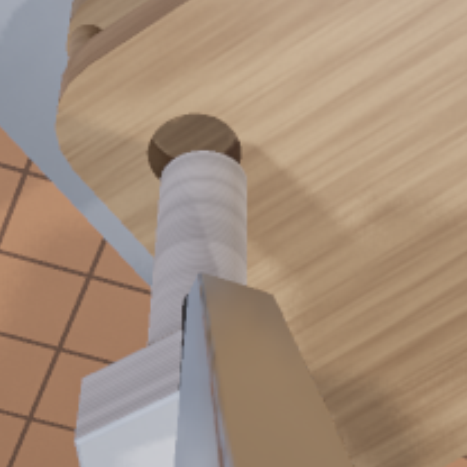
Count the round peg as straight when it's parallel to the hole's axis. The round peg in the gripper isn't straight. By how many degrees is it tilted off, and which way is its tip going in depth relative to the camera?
8°, tip toward the camera
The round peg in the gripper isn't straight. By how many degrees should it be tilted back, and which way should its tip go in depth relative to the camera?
8°, tip away from the camera
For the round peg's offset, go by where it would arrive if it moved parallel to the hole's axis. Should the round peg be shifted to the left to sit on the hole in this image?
Yes
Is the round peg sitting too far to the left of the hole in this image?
No
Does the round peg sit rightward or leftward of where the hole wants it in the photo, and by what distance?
Rightward, 1 mm
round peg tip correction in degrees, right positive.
-3
